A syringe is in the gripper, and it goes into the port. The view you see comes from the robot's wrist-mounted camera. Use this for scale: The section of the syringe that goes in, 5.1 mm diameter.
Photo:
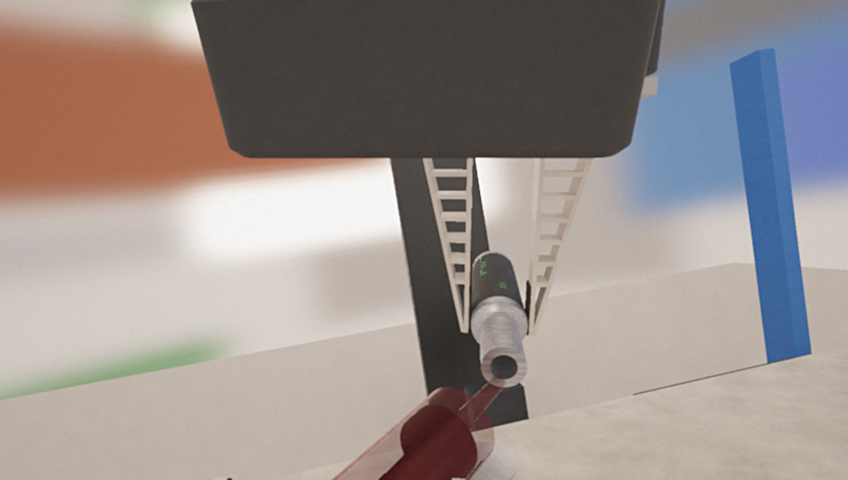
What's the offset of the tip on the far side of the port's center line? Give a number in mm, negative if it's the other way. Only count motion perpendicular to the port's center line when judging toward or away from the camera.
3.9
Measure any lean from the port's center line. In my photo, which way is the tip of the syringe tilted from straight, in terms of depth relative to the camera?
Away from the camera
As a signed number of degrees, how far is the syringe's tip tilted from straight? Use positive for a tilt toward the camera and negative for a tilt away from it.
-5°
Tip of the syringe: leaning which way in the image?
Right
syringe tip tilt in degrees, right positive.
28
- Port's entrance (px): x=503, y=367
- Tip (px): x=499, y=381
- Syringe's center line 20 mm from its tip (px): x=466, y=416
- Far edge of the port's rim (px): x=505, y=379
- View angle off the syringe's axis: 40 degrees
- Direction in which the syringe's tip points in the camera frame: [0.59, -0.21, 0.78]
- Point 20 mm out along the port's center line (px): x=508, y=408
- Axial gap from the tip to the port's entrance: 1.6 mm
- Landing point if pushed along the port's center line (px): x=499, y=378
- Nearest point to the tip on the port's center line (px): x=504, y=370
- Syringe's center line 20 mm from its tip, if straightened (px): x=503, y=425
